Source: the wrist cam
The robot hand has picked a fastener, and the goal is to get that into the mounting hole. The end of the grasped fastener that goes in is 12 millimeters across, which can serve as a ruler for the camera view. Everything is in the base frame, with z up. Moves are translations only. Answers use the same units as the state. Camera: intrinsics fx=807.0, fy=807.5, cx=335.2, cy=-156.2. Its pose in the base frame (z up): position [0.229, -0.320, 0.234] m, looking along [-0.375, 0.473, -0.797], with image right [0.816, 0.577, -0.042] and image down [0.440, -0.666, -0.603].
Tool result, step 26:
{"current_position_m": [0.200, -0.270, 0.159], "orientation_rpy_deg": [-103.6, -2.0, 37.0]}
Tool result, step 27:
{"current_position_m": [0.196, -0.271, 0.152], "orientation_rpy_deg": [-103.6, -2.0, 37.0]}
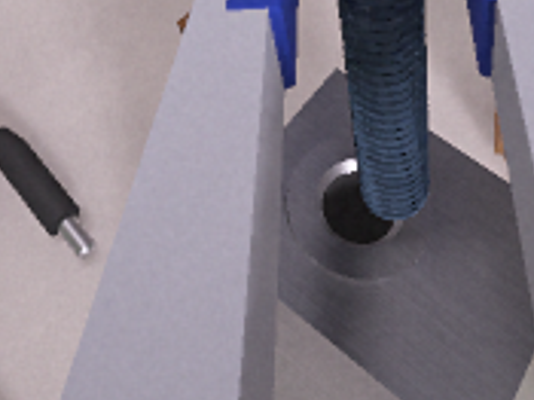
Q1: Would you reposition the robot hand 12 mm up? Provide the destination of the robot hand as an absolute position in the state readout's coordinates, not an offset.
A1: [0.196, -0.271, 0.164]

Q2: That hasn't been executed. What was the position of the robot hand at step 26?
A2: [0.200, -0.270, 0.159]
